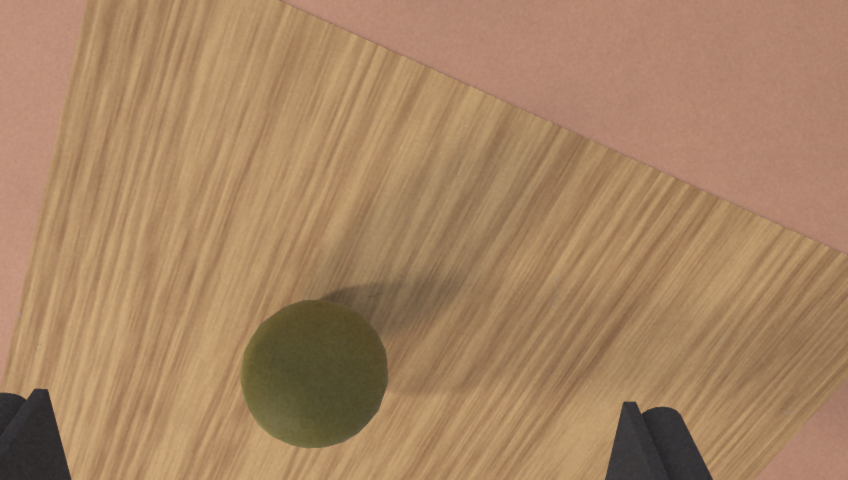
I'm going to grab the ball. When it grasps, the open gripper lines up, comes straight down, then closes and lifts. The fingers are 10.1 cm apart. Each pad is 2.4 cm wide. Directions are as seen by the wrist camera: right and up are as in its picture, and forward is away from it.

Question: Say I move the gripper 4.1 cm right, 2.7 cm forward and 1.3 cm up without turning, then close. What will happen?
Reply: A finger hits the ball on the way in.
